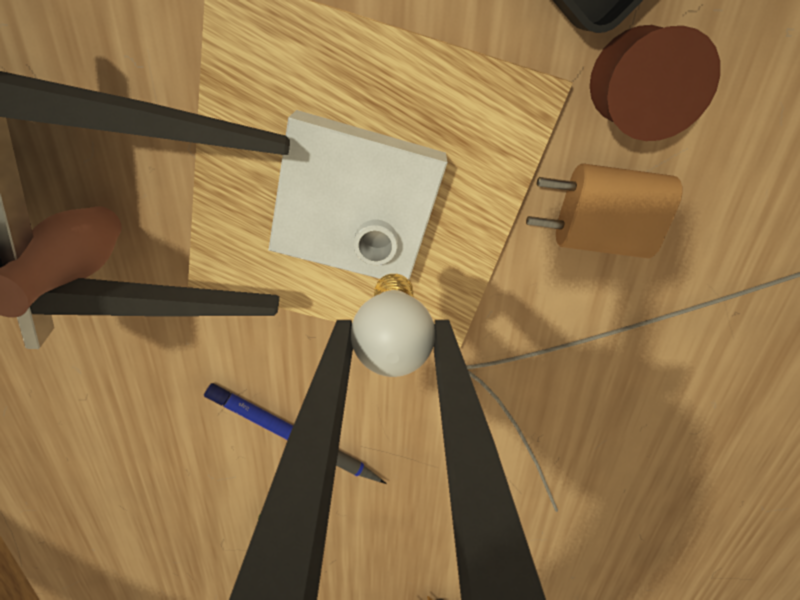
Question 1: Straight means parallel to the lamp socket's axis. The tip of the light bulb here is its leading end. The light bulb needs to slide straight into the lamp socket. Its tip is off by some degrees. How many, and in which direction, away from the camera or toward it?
4 degrees, away from the camera.
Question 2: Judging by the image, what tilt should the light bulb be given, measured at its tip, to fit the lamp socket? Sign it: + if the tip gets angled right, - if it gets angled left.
2°
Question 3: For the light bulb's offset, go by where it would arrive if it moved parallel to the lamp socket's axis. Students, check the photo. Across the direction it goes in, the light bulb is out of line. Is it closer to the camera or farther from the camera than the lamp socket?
Closer
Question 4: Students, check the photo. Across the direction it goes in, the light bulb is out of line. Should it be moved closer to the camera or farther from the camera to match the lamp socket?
Farther
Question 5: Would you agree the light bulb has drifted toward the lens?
Yes
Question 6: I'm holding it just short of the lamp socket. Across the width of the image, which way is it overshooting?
To the right.
